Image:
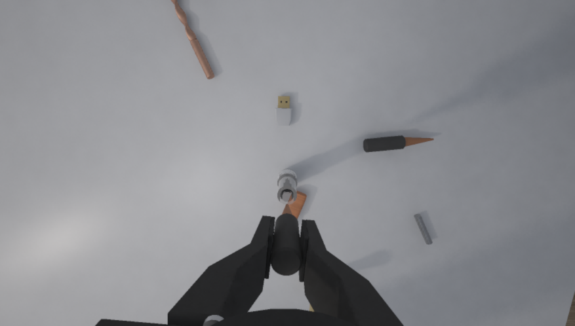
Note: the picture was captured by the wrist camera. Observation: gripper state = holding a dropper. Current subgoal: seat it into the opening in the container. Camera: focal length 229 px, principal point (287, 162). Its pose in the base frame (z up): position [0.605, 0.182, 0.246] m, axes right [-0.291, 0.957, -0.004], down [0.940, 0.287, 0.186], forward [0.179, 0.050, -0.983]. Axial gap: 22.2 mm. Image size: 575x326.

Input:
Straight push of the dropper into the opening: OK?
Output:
Yes. It's lined up and straight, so slide it straight in.
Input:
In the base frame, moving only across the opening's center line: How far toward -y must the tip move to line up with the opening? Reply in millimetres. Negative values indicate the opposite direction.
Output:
0.2
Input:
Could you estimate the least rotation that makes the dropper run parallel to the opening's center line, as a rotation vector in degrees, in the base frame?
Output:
[0, 0, 0]
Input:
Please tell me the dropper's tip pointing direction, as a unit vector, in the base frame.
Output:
[0.00, 0.00, -1.00]
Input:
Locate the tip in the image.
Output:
(287, 205)
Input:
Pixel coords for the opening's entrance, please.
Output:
(287, 195)
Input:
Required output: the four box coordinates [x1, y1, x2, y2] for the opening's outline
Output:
[280, 188, 293, 201]
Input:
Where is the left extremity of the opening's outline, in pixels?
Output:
(280, 195)
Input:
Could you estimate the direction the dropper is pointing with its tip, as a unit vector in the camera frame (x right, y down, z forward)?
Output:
[0.00, -0.19, 0.98]
